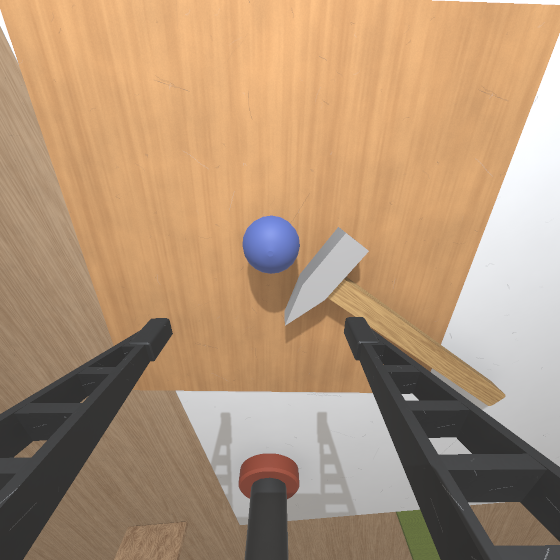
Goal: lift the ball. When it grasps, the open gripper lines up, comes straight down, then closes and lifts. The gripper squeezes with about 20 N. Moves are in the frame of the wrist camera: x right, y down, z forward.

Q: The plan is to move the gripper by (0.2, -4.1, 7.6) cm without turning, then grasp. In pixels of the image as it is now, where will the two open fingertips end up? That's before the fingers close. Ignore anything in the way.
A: (218, 256) and (320, 256)

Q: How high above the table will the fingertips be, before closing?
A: 2.7 cm

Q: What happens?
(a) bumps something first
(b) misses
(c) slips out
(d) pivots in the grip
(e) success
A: e

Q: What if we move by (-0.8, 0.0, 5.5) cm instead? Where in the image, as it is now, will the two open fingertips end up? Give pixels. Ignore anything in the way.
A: (196, 310) and (311, 310)

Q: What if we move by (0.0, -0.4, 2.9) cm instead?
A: (194, 309) and (330, 309)

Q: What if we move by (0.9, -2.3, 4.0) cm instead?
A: (214, 278) and (340, 277)

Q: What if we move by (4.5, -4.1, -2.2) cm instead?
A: (262, 230) and (477, 229)
